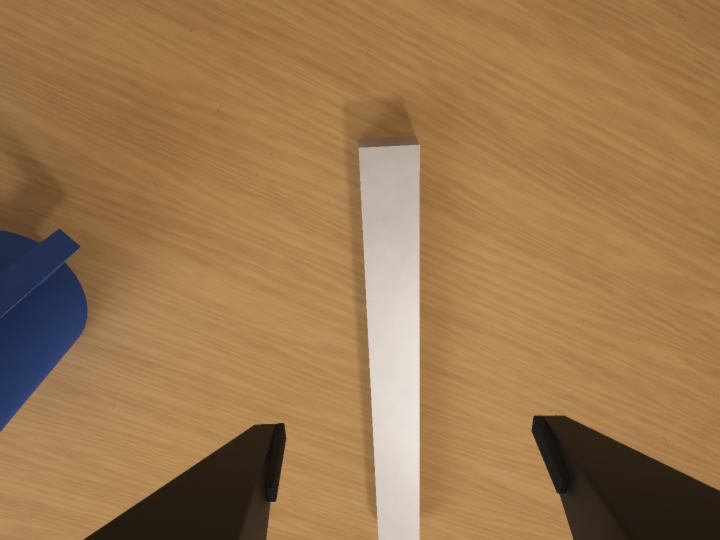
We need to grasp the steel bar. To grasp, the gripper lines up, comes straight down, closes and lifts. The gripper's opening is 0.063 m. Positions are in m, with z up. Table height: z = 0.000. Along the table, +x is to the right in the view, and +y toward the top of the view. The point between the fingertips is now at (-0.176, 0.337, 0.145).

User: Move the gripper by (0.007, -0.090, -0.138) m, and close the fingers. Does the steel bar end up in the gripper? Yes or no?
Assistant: Yes

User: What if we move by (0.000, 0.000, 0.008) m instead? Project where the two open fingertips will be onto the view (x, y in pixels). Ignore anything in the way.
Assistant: (281, 453) and (541, 446)

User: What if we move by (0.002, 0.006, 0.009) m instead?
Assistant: (288, 434) and (555, 426)

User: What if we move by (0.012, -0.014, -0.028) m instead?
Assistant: (337, 400) and (538, 394)

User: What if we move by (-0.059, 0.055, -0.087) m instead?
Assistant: (139, 139) and (316, 133)

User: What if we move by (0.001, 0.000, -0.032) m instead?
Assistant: (301, 355) and (504, 349)

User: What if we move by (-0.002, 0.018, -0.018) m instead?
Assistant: (282, 333) and (515, 326)

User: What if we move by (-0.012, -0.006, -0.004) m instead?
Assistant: (244, 436) and (480, 429)
